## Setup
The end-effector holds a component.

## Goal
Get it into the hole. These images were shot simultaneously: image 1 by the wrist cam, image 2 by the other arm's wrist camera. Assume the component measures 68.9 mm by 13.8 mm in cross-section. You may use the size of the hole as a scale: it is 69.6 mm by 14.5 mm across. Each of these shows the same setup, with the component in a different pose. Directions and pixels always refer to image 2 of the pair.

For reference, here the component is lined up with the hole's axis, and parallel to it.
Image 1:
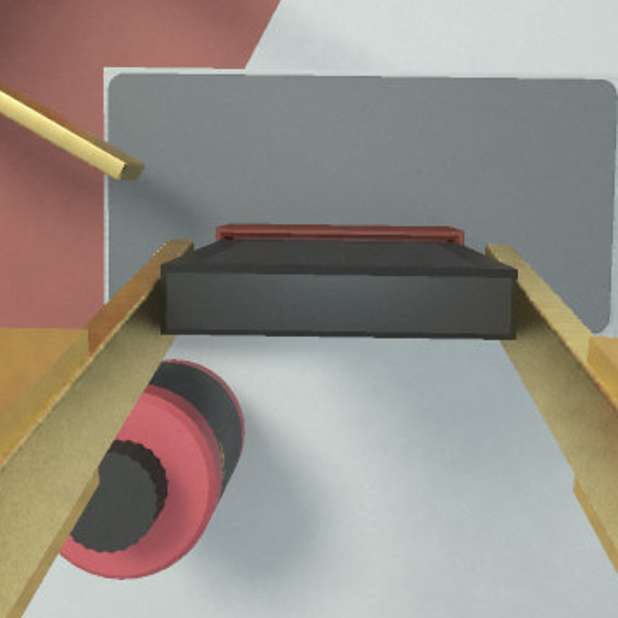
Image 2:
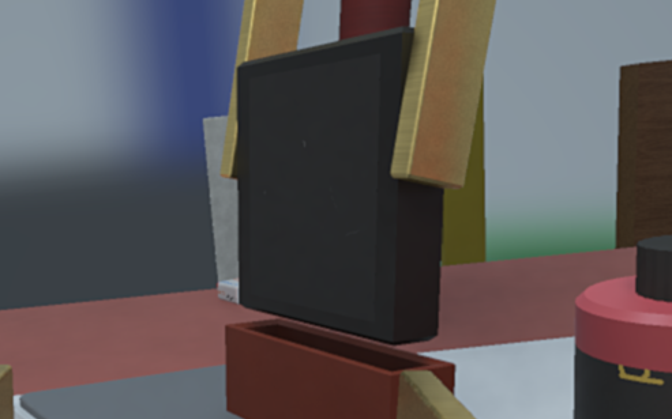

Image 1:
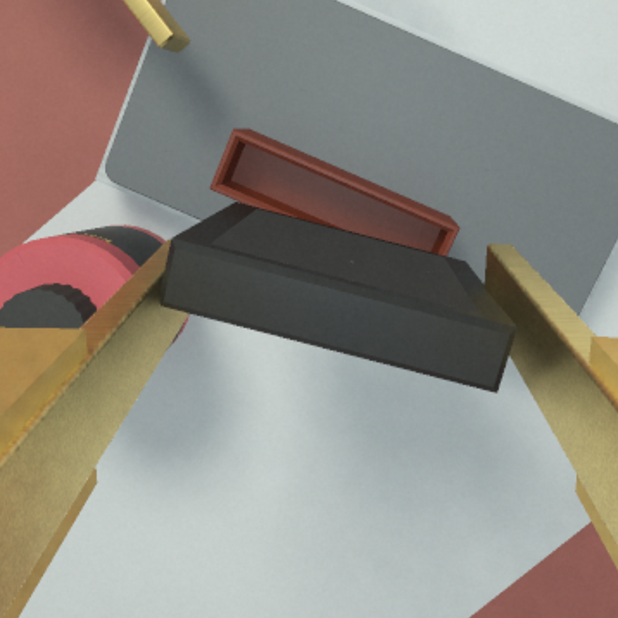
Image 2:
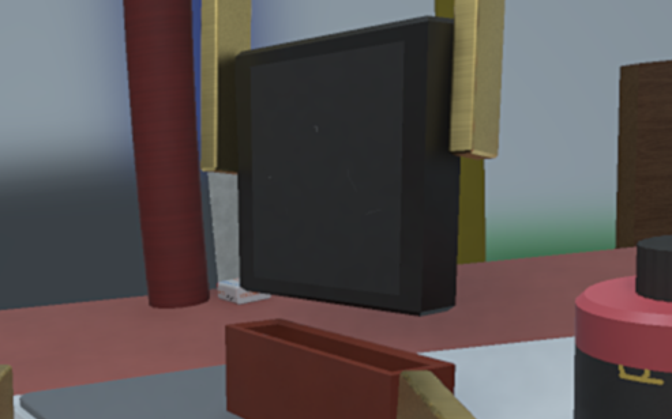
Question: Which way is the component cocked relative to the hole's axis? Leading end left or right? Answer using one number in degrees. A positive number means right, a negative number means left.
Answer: 1
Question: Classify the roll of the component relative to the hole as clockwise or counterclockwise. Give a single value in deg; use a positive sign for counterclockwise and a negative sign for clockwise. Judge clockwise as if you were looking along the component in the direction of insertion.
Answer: 9
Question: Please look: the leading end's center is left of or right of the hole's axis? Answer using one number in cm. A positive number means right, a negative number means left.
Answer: 0.28
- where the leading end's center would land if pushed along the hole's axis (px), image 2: [336, 332]
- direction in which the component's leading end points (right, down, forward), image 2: [0.03, 0.98, 0.21]

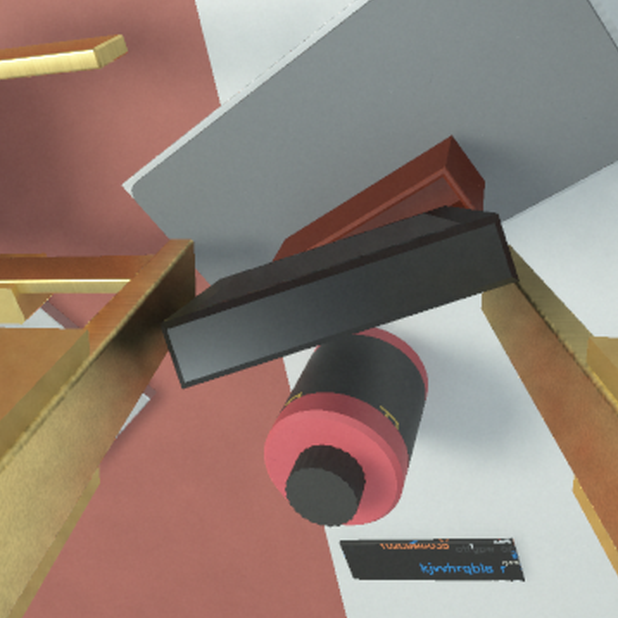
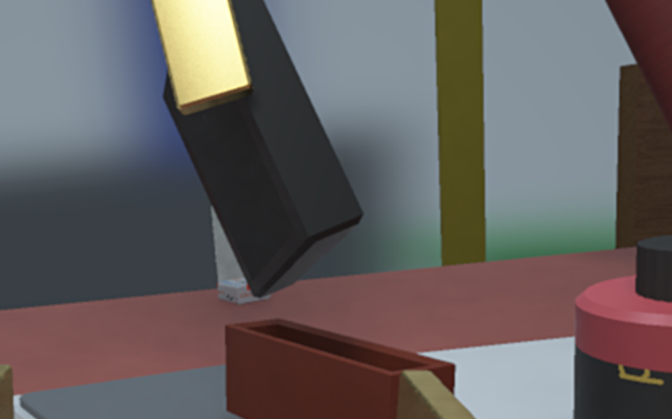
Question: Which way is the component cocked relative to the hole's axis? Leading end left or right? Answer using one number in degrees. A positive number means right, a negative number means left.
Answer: 25
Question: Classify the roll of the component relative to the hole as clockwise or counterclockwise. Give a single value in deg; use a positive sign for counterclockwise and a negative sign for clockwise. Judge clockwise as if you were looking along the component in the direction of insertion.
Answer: -17
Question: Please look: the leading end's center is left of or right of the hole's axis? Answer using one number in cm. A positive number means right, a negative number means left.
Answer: -0.65
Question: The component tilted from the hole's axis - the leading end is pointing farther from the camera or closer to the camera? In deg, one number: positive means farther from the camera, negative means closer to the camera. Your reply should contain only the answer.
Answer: -13
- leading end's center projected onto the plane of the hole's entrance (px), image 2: [302, 344]
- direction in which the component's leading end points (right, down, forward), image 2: [0.41, 0.91, -0.07]

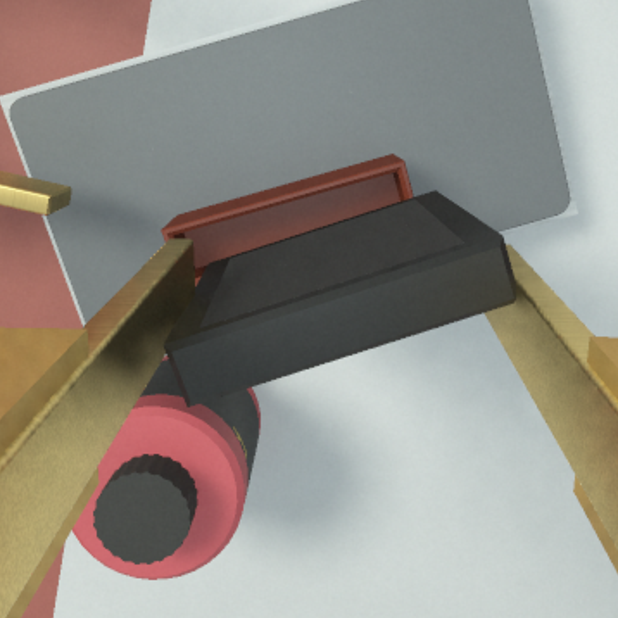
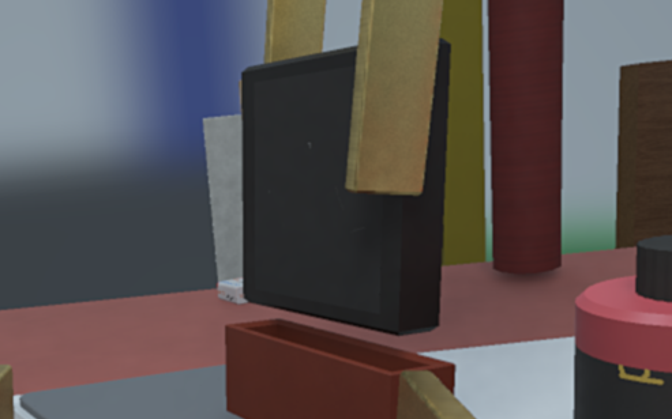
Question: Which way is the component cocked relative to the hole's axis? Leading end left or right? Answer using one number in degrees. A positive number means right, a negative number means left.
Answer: 0
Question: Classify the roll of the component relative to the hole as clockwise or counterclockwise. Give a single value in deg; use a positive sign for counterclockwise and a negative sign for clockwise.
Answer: 2
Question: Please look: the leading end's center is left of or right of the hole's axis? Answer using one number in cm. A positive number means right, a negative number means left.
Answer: 0.10
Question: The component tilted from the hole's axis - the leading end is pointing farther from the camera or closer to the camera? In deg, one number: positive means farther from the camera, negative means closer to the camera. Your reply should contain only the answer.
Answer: 0
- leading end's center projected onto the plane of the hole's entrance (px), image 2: [330, 332]
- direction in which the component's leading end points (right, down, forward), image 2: [0.02, 0.98, 0.21]
